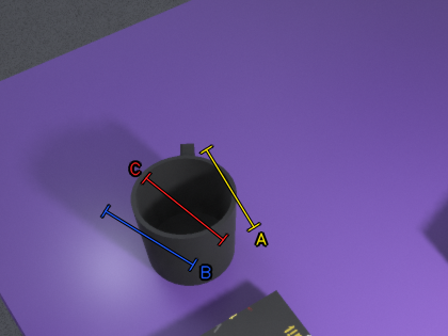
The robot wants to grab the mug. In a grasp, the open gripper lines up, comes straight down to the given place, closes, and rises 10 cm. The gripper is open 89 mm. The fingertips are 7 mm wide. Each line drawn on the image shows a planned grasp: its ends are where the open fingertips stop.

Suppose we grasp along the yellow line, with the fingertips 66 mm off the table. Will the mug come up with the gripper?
No.
